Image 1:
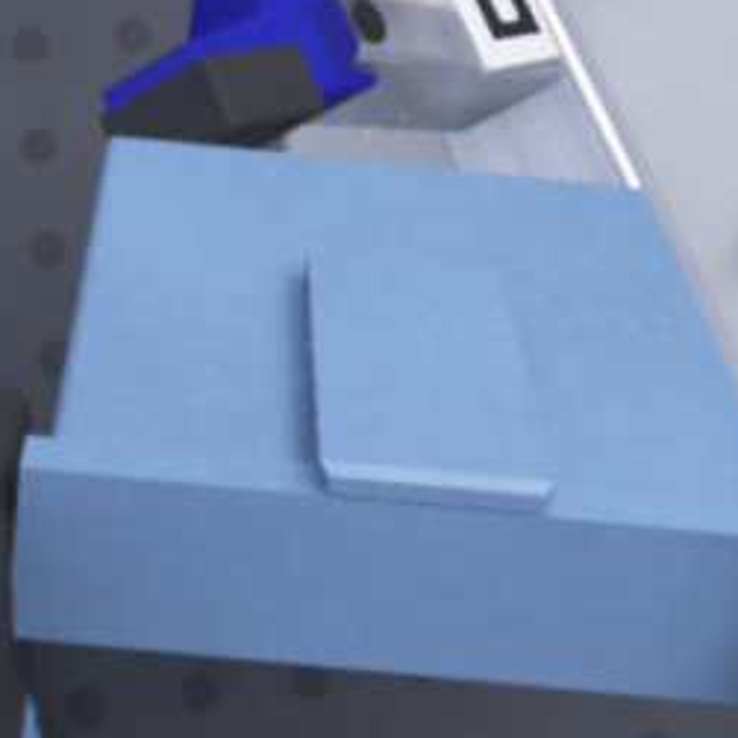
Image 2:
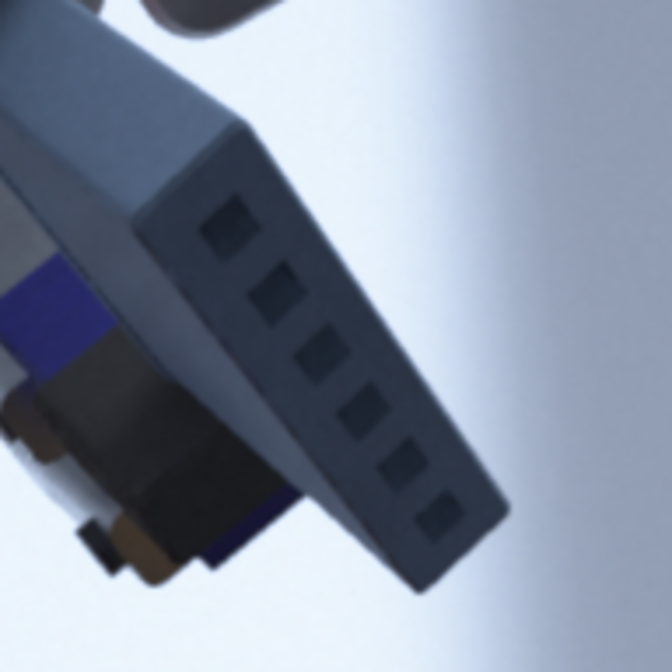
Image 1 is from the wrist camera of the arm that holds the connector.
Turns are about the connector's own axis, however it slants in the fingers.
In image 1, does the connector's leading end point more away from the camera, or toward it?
away
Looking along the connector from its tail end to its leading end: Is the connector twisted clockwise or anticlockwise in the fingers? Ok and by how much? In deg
5° clockwise
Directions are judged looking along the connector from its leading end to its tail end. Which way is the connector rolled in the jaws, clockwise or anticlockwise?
anticlockwise
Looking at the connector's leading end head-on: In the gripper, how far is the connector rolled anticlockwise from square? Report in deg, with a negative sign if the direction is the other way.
5
